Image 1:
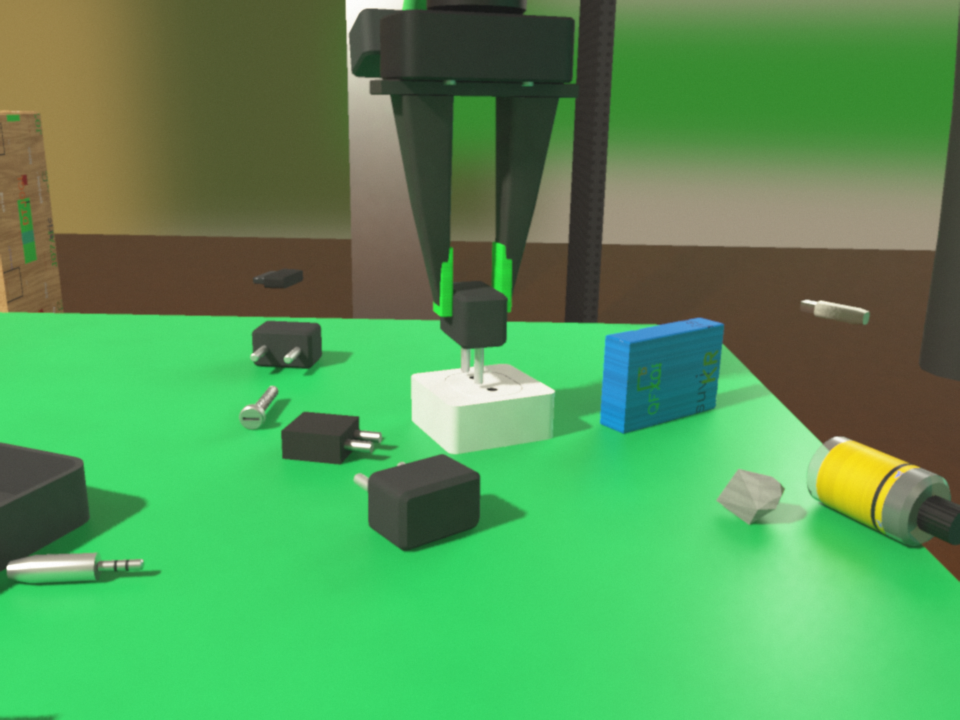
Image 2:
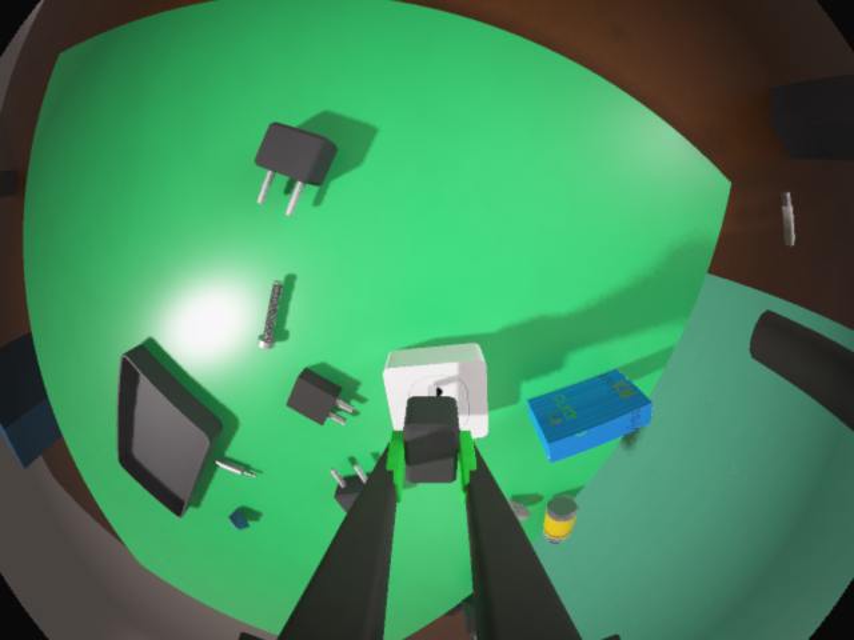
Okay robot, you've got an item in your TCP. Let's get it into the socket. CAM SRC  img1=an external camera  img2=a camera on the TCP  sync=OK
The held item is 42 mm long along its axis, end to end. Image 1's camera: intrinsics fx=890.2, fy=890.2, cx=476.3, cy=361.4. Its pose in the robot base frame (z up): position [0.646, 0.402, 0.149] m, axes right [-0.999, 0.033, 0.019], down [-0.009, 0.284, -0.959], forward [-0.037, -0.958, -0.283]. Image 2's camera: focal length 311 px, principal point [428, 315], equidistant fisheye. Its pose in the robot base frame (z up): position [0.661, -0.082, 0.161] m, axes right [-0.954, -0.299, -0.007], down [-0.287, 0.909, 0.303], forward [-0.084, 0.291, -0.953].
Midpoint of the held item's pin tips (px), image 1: [471, 377]
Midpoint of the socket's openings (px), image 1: [483, 383]
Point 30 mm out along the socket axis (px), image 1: [484, 321]
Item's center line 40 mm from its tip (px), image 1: [473, 293]
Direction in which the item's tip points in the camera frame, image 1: [-0.02, 0.96, 0.29]
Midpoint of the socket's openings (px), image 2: [439, 406]
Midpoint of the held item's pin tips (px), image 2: [431, 403]
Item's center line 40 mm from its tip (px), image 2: [431, 455]
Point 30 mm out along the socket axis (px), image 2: [441, 443]
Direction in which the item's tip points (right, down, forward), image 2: [0.01, -0.30, 0.95]
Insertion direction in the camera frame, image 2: [0.01, -0.30, 0.95]
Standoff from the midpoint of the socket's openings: 2.2 mm
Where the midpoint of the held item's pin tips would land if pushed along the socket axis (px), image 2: [431, 400]
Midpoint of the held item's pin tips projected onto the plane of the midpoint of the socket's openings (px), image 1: [471, 381]
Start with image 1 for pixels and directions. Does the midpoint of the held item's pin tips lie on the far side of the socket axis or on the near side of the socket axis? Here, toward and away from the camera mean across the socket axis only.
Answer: Far side
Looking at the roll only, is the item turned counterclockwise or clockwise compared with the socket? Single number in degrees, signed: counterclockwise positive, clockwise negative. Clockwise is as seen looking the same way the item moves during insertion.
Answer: -6
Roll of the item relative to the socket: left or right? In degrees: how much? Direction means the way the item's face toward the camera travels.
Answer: Left, 6°
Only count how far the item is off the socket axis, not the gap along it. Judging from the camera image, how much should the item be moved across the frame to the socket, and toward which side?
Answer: 5.3 mm toward the right
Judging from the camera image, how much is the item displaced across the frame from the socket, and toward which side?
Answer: 5.3 mm toward the left
